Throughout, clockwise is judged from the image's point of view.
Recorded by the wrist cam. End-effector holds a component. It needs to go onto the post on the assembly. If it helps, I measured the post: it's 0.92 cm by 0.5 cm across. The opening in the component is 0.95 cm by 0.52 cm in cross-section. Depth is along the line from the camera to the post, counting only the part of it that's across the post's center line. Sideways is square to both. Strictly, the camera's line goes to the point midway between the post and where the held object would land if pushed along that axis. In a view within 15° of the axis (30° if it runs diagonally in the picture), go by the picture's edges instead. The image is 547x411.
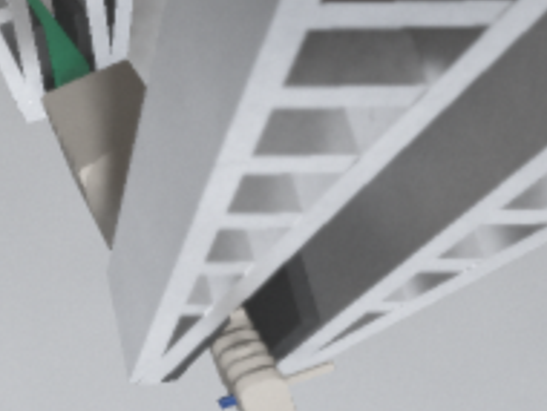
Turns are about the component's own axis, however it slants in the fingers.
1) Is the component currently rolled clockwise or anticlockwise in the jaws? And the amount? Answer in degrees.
Anticlockwise, 28 degrees

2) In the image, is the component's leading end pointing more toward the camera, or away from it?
Away
